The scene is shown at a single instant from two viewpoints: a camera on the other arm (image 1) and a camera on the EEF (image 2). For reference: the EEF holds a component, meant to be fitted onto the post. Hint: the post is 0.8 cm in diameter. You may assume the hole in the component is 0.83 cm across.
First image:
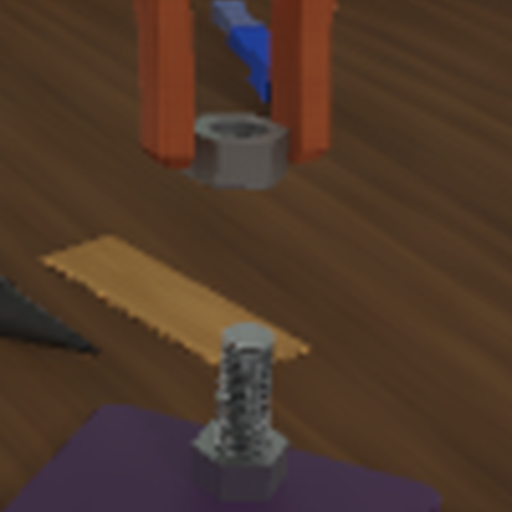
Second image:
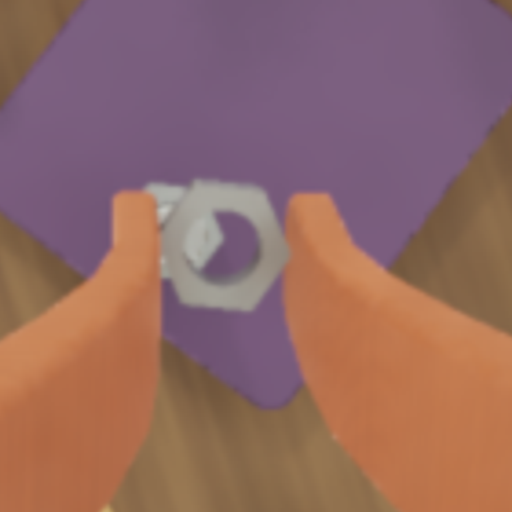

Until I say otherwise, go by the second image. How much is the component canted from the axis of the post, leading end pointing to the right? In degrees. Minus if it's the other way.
1.6

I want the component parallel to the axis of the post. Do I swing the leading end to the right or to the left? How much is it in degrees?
1.6° left

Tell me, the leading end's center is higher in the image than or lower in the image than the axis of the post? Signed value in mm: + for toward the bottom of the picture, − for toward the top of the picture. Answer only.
-0.2

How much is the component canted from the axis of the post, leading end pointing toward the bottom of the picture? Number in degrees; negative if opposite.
-5.9

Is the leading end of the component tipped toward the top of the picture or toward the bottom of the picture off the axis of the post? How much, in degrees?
5.9° up

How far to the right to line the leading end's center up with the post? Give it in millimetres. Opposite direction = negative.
-3.8
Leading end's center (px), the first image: [234, 175]
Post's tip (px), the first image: [248, 334]
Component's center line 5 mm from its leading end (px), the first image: [237, 141]
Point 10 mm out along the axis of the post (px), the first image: [252, 274]
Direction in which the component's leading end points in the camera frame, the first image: [-0.09, 0.89, 0.45]
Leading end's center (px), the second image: [220, 239]
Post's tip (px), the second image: [176, 235]
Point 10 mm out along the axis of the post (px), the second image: [180, 237]
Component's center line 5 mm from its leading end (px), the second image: [222, 245]
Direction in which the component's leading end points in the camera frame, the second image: [0.01, -0.05, 1.00]
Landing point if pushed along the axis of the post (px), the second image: [206, 233]
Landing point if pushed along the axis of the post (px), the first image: [223, 337]

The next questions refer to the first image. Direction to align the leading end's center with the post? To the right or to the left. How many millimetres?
3.6 mm right

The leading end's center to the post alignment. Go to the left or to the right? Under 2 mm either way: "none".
Right
